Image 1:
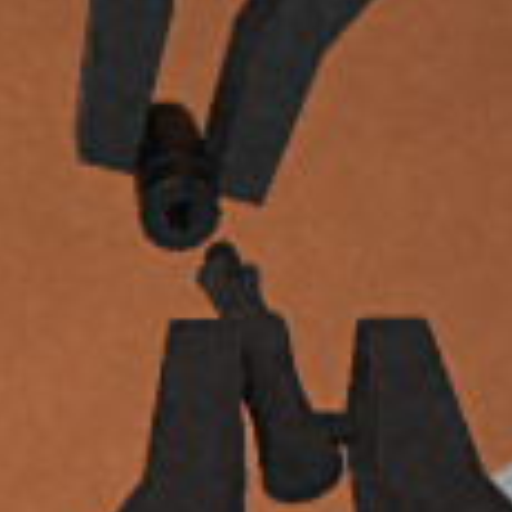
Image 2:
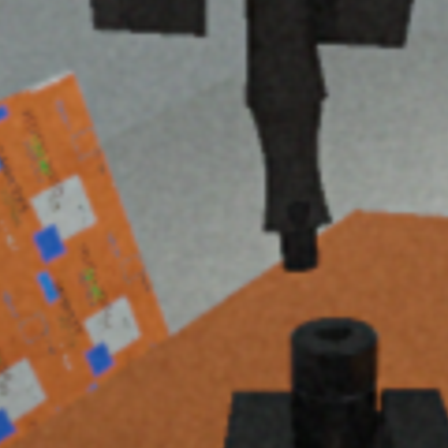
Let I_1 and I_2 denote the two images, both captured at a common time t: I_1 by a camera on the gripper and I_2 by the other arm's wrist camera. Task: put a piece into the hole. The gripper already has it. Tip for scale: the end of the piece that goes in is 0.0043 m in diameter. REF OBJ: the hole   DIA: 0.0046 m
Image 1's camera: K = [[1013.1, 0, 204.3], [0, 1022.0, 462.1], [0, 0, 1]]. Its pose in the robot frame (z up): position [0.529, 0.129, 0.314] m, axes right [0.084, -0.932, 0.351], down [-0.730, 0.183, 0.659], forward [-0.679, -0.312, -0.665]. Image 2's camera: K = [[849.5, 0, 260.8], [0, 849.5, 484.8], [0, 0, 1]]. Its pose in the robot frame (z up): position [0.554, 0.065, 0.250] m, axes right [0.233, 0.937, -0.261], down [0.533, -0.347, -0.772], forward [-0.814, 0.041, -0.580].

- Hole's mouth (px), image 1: [180, 217]
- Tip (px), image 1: [219, 254]
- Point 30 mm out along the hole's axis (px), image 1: [211, 355]
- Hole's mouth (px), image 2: [334, 333]
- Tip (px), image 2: [300, 266]
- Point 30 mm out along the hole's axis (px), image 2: [335, 61]
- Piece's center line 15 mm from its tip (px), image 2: [288, 129]
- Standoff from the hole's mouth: 8.8 mm
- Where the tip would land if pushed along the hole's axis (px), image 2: [302, 337]
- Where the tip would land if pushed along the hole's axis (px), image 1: [210, 218]
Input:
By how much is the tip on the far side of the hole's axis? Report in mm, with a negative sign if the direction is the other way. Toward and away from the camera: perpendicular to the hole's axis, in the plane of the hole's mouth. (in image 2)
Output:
-0.9
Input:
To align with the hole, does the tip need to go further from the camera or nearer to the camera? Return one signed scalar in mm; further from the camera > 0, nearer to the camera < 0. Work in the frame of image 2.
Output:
0.9
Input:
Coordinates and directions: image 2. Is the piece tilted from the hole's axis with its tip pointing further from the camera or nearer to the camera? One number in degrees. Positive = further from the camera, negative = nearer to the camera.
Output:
1
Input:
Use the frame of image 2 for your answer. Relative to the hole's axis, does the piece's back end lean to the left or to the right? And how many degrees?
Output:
4° left
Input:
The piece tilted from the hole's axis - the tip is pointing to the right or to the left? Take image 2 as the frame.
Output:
Right
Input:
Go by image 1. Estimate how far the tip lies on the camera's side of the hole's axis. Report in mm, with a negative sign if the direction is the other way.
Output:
-1.4
